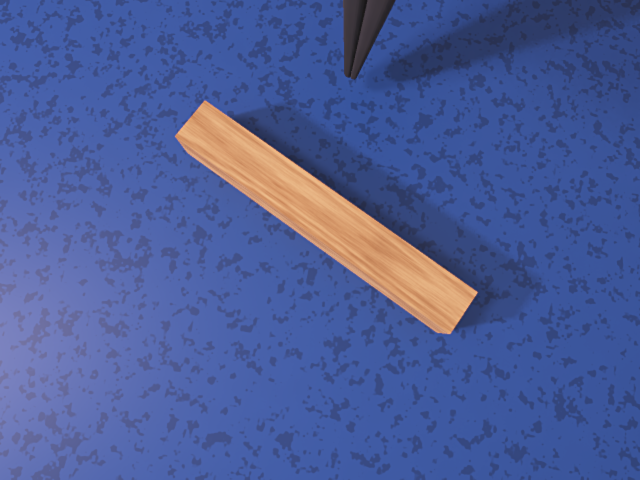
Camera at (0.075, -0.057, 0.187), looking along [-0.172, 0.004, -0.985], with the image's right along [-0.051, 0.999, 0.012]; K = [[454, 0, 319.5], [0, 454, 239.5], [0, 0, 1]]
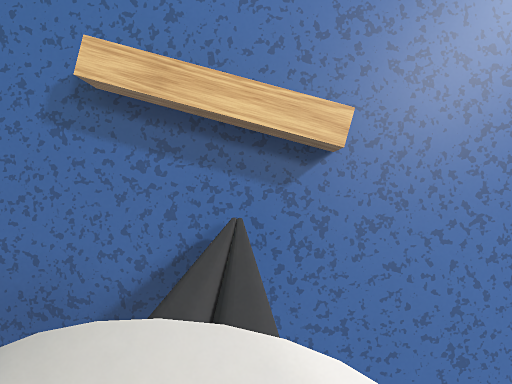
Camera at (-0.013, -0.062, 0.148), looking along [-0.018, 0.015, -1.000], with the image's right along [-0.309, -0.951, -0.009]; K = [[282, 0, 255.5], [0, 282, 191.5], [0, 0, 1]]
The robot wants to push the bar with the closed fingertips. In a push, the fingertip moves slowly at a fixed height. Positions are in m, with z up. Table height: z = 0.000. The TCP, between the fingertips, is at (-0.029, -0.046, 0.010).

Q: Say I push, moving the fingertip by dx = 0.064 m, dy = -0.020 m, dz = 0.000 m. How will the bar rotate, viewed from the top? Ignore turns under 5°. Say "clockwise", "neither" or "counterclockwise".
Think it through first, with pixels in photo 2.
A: The push goes from (237, 225) to (235, 86).
In photo 2, it goes mostly up.
The center of mass is at (216, 97).
The push's line passes right of the center of mass.
Pushing up, right of the center of mass, turns it counterclockwise.
Answer: counterclockwise
